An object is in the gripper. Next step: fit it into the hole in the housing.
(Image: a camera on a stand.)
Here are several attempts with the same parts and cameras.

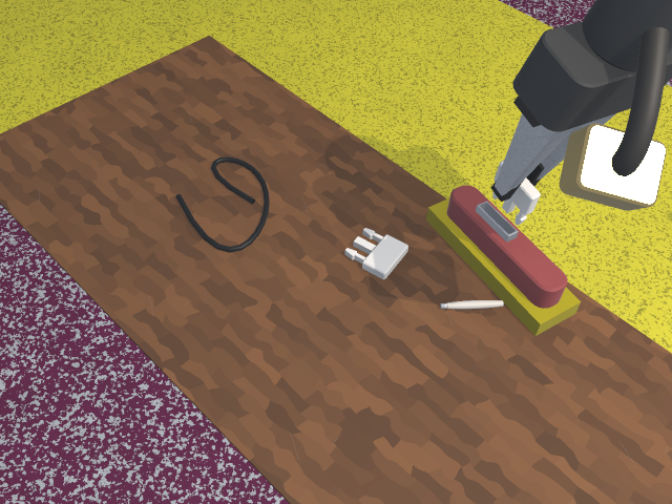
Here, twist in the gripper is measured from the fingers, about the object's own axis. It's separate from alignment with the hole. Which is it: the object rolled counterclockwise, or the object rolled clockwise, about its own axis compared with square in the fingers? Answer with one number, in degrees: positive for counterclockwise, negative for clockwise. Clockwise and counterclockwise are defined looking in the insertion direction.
2
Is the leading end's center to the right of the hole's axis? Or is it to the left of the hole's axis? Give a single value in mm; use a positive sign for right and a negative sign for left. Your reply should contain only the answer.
5.2
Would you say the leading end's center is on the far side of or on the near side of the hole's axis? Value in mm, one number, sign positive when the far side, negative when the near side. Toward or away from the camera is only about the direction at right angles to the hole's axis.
-4.1
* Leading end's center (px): (507, 209)
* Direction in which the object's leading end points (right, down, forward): [-0.03, 0.51, 0.86]

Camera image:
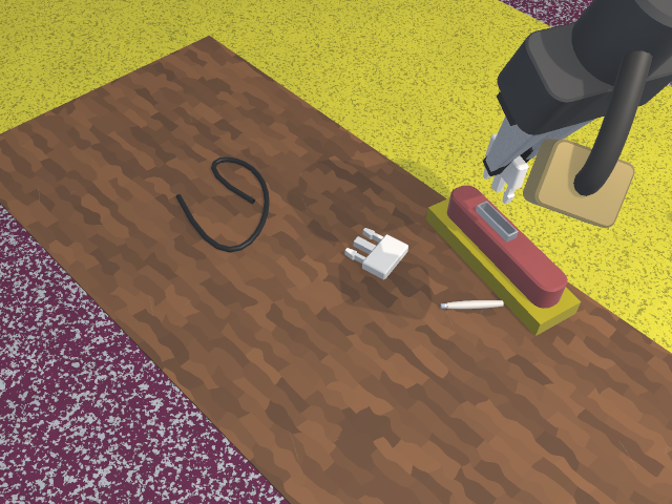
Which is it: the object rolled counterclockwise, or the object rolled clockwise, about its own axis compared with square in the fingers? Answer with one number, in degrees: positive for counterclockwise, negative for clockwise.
0
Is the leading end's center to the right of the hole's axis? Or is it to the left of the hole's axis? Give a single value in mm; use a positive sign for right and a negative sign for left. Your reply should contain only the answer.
-6.4
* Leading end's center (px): (496, 189)
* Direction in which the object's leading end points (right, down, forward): [-0.07, 0.63, 0.78]

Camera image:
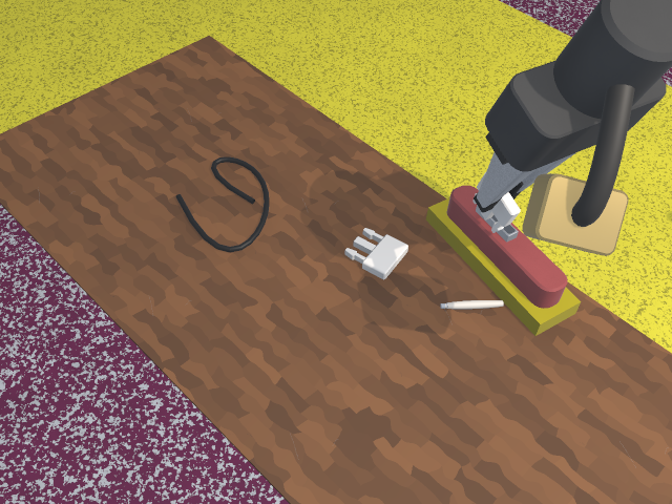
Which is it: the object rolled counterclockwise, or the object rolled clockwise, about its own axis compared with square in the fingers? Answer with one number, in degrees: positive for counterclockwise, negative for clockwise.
1
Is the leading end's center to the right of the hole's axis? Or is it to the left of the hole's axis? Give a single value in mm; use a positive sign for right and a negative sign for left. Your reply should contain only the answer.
-8.6
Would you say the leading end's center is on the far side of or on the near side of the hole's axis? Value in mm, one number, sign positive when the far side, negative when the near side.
-5.8
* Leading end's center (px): (486, 215)
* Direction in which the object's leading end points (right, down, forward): [-0.13, 0.39, 0.91]

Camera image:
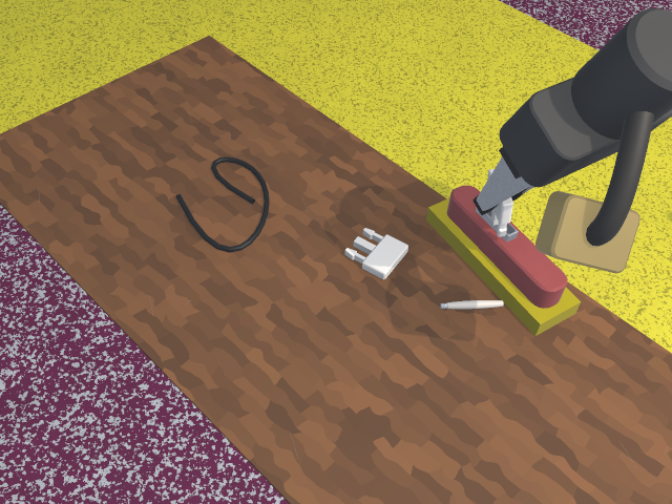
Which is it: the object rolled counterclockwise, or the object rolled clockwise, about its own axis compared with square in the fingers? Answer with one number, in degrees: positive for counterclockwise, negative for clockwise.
-24
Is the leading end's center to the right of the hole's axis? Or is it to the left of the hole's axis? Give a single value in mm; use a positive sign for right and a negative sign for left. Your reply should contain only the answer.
-0.1
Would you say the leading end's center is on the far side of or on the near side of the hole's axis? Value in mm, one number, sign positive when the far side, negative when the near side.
-4.9
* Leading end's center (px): (496, 221)
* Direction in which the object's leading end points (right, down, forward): [0.08, 0.63, 0.77]

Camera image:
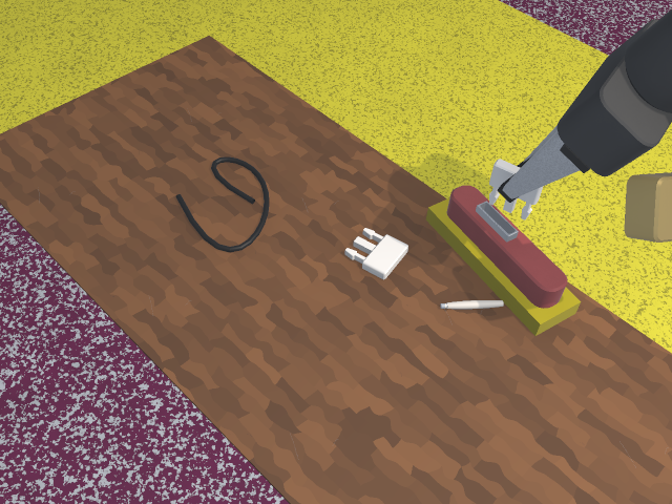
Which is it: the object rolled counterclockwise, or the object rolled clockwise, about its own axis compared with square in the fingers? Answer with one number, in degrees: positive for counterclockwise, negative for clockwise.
0
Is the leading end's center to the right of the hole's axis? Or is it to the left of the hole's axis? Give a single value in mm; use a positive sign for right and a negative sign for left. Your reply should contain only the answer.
5.8
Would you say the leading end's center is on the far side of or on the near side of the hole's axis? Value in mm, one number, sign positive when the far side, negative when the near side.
-0.5
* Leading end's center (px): (508, 209)
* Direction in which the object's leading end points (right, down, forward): [-0.04, 0.66, 0.75]

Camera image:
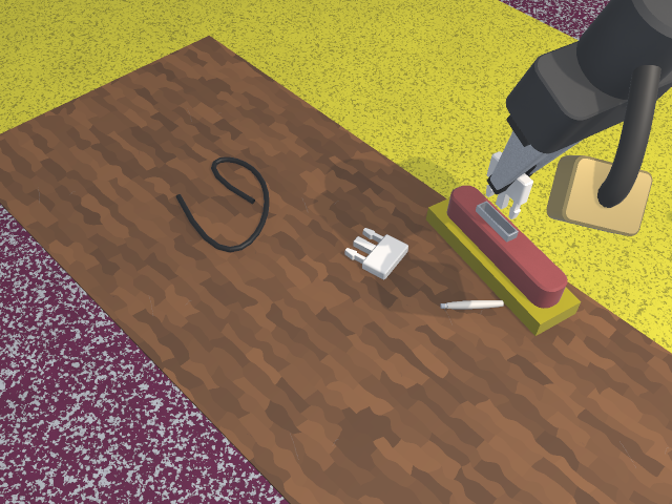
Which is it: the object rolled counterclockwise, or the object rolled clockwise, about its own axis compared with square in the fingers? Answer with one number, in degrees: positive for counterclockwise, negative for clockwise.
0
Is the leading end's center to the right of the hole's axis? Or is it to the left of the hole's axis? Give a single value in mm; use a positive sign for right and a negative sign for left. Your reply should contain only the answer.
0.0
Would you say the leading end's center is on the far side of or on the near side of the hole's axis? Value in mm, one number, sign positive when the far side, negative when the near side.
0.0
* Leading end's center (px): (501, 205)
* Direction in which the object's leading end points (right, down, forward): [-0.05, 0.65, 0.76]

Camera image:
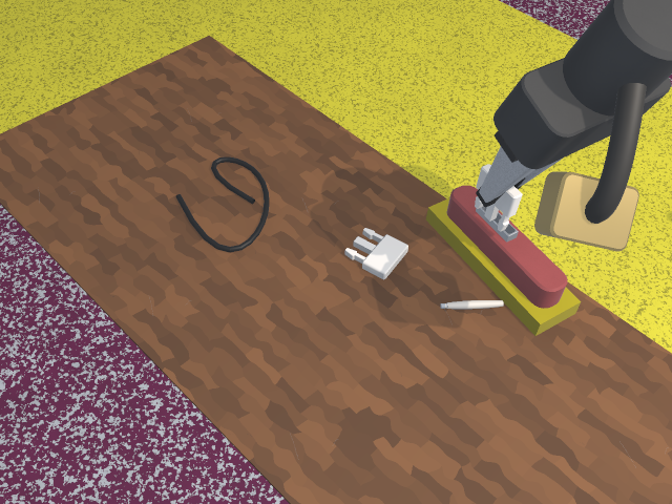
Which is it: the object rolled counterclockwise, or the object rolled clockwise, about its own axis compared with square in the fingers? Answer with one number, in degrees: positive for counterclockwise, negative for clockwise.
0
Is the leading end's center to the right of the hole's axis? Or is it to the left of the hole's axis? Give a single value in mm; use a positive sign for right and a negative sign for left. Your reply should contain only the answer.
-5.4
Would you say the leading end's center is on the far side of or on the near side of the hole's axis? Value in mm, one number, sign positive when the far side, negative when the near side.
-6.9
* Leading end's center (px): (489, 217)
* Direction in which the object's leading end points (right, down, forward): [-0.07, 0.65, 0.75]

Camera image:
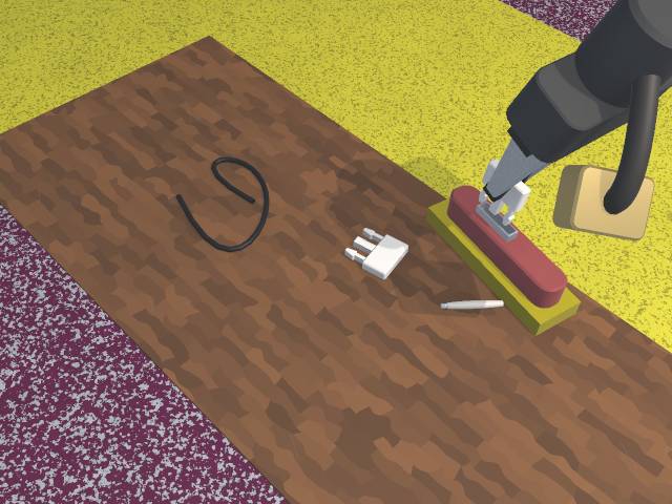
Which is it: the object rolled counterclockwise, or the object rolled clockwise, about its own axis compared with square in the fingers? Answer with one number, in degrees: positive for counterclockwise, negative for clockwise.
0
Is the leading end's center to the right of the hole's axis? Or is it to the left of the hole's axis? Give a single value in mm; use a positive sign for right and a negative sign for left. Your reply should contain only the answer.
-3.7
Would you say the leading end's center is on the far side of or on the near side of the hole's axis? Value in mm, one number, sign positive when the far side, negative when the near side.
0.8
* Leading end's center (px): (494, 211)
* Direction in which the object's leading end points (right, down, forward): [-0.14, 0.63, 0.77]
